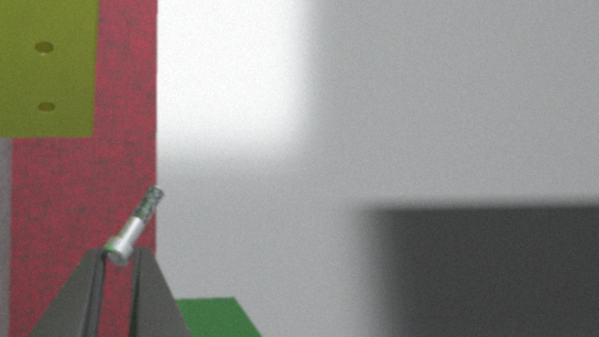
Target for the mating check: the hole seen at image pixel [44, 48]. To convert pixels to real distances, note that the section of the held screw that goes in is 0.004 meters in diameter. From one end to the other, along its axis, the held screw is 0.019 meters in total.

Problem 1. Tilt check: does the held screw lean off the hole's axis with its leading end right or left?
right
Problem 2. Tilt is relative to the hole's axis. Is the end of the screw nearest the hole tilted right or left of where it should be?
right
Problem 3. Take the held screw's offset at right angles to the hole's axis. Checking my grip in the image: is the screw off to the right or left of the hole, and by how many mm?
Right, 26.4 mm
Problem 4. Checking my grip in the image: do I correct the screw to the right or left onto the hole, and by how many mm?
Left, 26.4 mm
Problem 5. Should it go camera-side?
Yes.
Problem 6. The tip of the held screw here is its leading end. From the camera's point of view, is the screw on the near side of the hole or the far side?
The far side.
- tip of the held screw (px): (157, 190)
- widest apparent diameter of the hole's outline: 18 px
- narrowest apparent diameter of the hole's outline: 12 px
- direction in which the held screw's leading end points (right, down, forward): [0.46, -0.63, 0.63]
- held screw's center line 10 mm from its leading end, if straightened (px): (160, 230)
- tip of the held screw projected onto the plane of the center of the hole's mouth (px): (147, 63)
